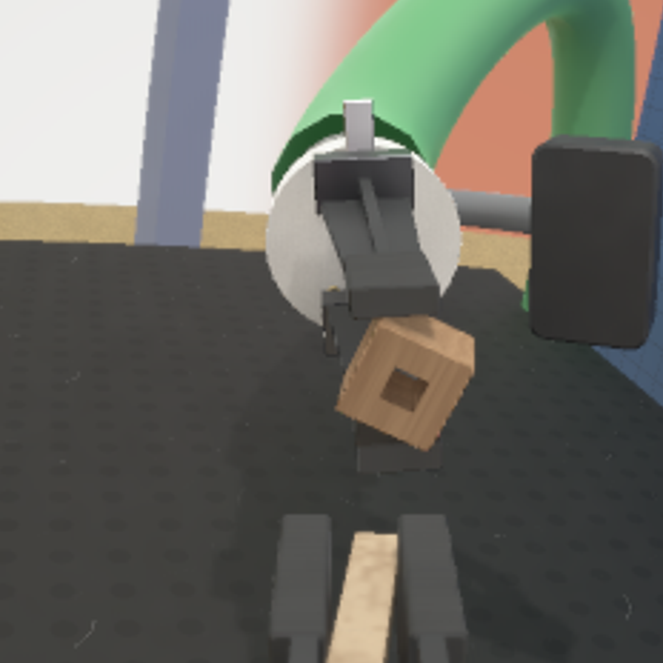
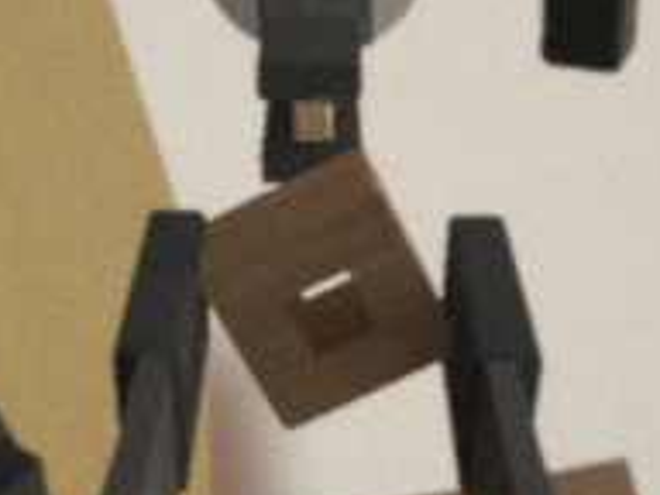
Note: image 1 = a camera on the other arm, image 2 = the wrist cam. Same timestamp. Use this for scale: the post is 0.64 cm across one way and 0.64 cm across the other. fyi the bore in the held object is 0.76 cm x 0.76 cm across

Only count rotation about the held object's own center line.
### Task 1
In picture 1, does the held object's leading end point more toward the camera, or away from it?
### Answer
toward
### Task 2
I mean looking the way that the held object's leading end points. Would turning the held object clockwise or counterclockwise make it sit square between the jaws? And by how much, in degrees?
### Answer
clockwise, 27°
